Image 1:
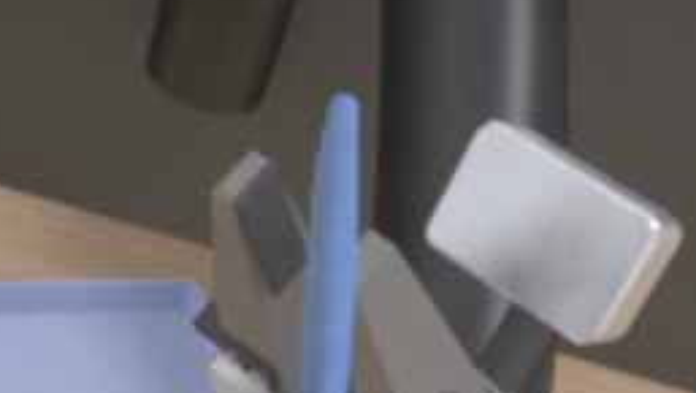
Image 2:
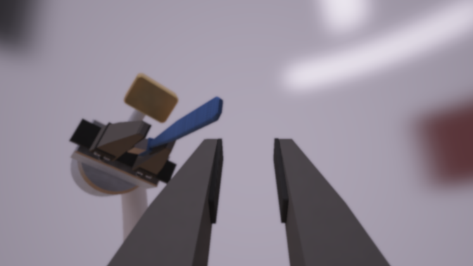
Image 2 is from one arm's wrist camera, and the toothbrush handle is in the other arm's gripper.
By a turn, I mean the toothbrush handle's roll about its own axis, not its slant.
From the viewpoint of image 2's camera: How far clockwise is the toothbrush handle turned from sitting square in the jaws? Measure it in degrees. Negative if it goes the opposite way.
-15
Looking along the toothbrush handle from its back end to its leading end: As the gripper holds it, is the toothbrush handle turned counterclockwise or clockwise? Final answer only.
Clockwise
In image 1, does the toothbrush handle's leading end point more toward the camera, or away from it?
Away
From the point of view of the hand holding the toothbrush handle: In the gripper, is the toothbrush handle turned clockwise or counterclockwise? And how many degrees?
Clockwise, 15 degrees
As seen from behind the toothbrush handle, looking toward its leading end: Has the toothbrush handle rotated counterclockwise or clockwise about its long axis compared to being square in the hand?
Clockwise
